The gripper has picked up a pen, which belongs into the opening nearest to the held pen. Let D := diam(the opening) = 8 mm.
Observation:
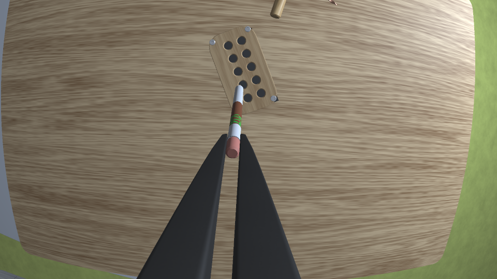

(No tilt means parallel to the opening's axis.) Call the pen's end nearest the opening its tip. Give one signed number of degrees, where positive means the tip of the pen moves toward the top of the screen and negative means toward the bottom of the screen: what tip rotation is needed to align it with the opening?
-16
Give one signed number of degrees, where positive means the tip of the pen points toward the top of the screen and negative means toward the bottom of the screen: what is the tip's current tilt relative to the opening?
16
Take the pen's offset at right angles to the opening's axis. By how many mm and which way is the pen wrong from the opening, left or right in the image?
2.0 mm left
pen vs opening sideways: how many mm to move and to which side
2.0 mm, right
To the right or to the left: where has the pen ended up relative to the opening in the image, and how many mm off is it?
To the left, 2.0 mm
